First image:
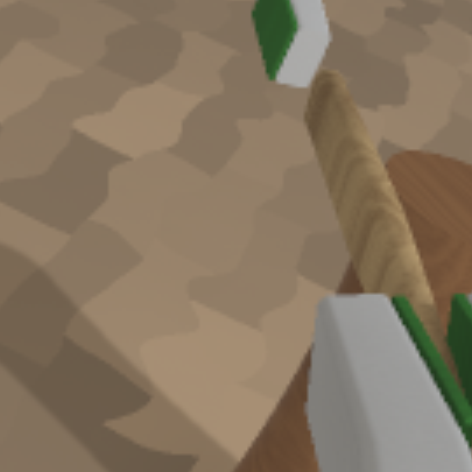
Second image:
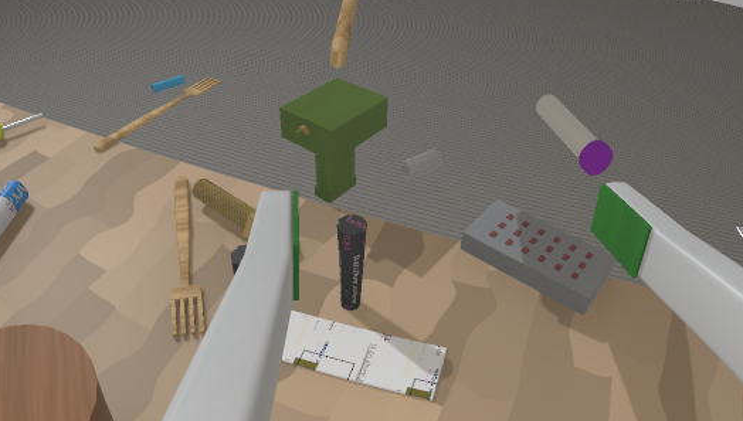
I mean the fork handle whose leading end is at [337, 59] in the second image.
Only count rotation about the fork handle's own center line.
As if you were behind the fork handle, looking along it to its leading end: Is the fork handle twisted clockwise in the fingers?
yes
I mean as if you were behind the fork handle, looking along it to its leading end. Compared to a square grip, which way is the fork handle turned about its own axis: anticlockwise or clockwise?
clockwise
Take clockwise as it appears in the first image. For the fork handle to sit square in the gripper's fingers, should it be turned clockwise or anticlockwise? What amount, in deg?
anticlockwise, 11.2°
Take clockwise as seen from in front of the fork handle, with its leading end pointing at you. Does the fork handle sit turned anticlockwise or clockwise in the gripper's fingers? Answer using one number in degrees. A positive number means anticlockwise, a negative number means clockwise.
+11.2
